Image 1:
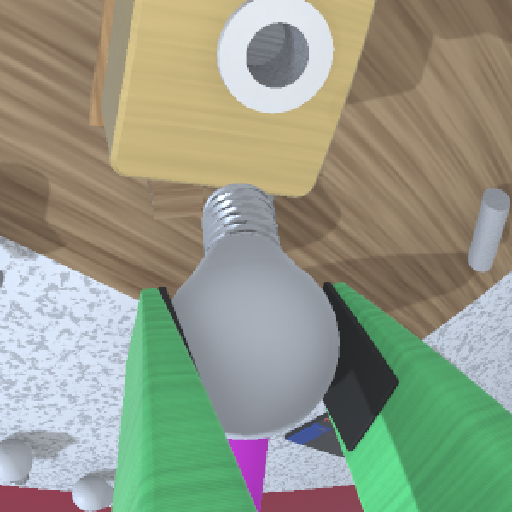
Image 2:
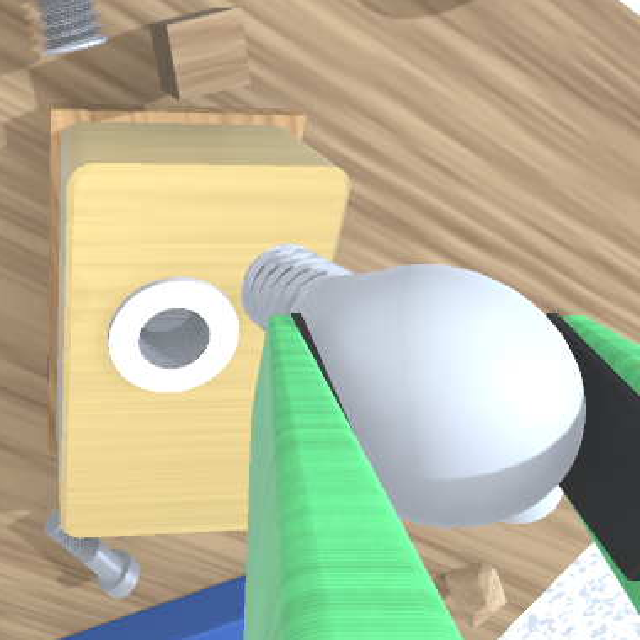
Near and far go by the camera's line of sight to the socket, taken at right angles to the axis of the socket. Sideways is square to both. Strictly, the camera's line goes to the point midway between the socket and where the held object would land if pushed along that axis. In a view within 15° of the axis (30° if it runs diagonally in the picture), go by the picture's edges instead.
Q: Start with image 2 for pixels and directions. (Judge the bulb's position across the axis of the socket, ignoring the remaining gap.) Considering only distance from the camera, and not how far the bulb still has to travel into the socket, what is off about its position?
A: It is too close to the camera
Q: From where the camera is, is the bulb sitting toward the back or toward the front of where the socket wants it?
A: front
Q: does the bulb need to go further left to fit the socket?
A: yes
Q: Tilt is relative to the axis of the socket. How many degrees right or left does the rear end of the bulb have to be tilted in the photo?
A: 11° left.
